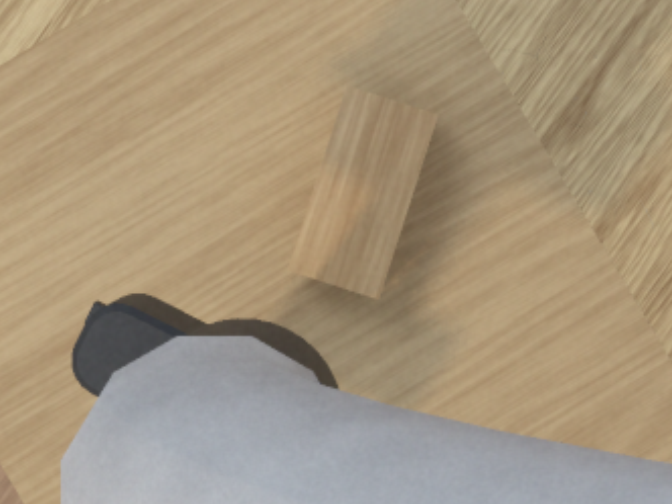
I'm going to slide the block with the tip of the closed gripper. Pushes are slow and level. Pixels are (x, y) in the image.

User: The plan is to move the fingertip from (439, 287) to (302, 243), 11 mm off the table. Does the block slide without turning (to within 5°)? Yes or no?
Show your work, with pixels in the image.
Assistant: In the image, it goes mostly left.
The center of mass is at (363, 191).
The push's line passes below the center of mass.
Pushing left, below the center of mass, turns it clockwise.
Answer: No
